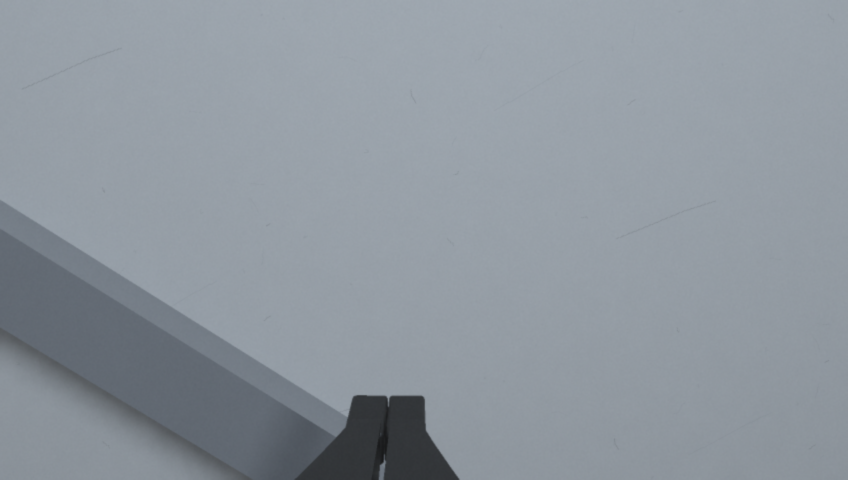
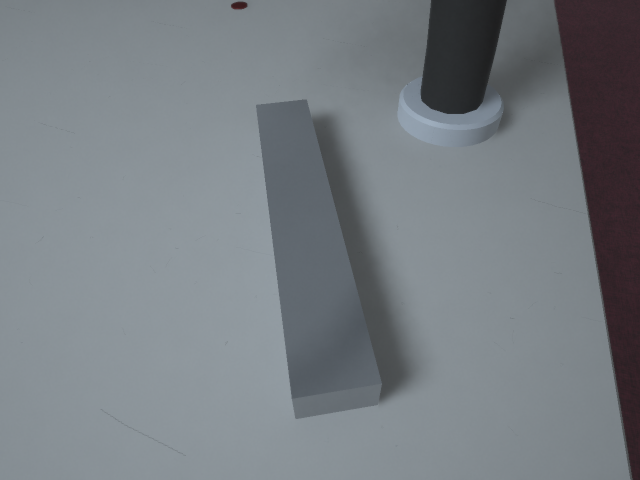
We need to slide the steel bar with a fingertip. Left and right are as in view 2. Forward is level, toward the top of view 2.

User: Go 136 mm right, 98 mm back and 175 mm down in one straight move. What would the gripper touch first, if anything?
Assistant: The steel bar
